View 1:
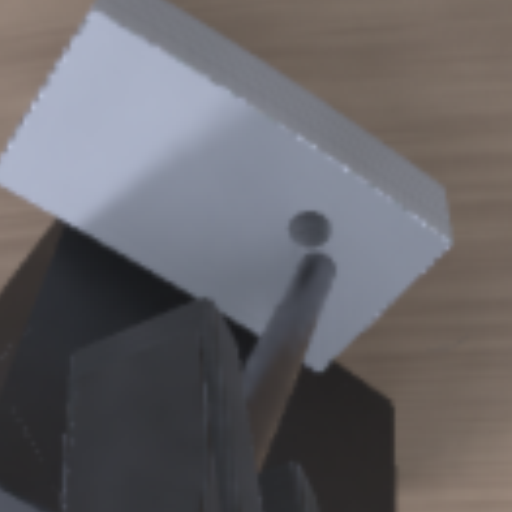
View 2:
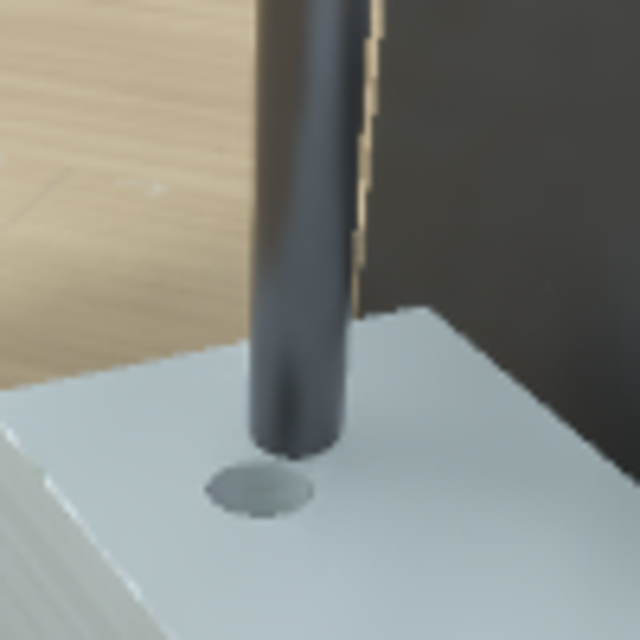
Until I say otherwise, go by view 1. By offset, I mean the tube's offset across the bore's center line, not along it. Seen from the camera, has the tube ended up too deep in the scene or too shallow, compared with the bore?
Too deep
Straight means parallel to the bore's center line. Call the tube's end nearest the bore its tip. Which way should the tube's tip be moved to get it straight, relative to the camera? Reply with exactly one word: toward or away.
toward
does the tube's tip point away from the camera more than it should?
yes
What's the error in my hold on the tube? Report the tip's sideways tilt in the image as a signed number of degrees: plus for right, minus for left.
7°
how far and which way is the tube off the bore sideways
1.5 mm right
